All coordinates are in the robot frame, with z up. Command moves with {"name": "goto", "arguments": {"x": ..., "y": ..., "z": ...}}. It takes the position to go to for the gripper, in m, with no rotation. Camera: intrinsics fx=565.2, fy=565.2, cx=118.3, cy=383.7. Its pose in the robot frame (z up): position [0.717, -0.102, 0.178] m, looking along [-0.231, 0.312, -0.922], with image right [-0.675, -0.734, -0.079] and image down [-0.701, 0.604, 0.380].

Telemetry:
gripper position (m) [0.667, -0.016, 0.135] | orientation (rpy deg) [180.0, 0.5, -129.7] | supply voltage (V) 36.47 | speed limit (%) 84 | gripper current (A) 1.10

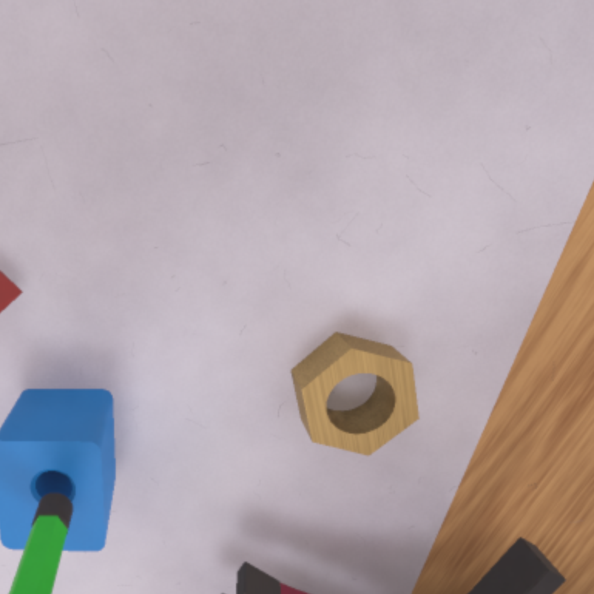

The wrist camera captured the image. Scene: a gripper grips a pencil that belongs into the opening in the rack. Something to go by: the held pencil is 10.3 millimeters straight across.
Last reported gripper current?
1.10 A
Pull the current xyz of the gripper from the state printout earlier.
[0.667, -0.016, 0.135]
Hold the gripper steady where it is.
{"name": "goto", "arguments": {"x": 0.667, "y": -0.016, "z": 0.135}}
